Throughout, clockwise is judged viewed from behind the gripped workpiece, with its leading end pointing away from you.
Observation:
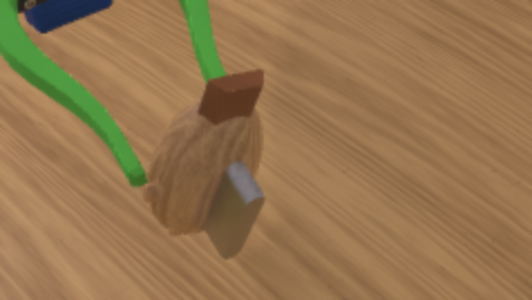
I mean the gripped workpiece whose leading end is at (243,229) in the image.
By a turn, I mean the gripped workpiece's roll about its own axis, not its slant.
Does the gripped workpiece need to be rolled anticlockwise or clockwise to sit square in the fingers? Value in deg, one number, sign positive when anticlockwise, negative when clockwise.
-16.1
